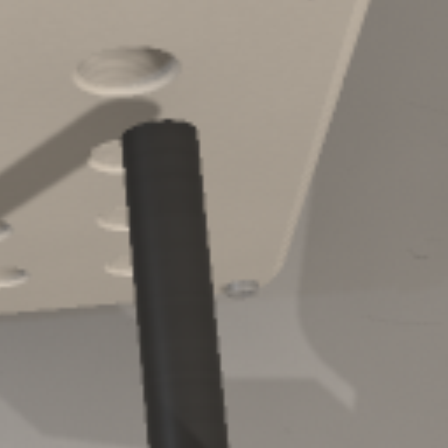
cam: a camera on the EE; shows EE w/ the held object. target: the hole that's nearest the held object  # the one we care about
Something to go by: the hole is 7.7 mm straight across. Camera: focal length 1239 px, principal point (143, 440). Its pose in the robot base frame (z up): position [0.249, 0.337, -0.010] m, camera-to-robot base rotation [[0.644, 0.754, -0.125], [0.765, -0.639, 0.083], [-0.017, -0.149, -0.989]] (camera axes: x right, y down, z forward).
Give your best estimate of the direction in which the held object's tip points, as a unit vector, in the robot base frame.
[-0.82, 0.58, 0.00]

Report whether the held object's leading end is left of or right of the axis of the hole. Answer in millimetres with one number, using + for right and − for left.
2.2

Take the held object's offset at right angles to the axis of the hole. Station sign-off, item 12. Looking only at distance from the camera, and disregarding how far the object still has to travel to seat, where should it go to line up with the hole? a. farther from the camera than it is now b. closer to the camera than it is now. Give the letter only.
b

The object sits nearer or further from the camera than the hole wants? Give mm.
Further, 4.3 mm.

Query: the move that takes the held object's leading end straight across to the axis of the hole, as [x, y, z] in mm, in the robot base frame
[-1.3, -1.9, 4.2]

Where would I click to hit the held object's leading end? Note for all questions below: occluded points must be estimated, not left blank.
(159, 135)

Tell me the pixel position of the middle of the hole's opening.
(125, 72)

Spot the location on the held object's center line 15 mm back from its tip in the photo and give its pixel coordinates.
(175, 312)

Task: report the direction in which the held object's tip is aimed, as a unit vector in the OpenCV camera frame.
[-0.09, -0.98, 0.15]

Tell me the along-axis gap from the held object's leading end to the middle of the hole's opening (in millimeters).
3.7

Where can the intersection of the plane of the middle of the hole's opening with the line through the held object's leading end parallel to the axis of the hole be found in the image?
(155, 92)
